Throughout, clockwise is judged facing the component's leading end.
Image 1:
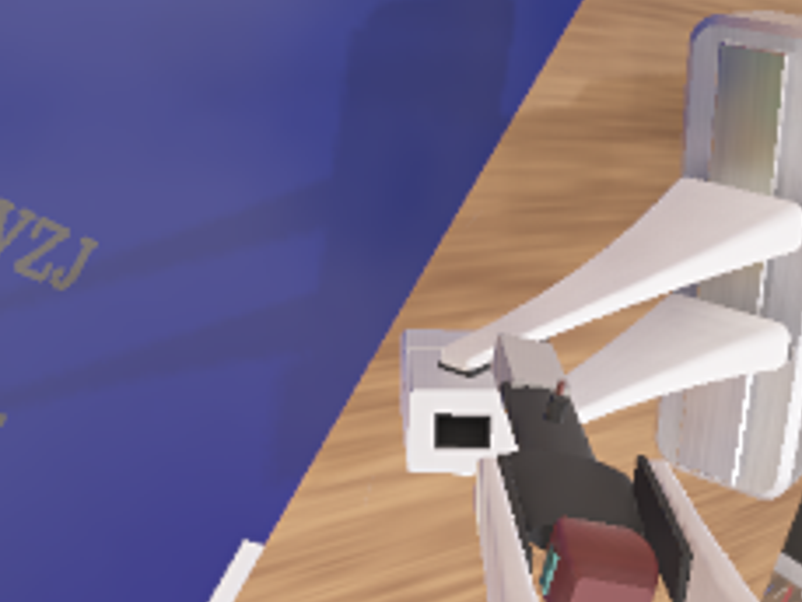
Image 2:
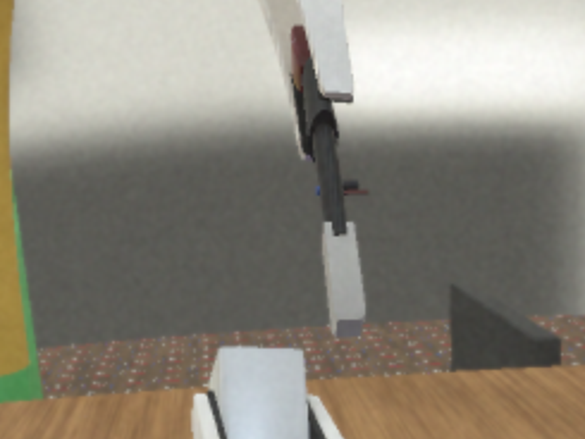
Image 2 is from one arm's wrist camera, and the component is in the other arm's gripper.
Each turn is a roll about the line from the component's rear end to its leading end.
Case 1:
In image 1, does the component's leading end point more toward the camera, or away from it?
Away
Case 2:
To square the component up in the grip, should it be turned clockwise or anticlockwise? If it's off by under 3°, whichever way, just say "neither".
Clockwise
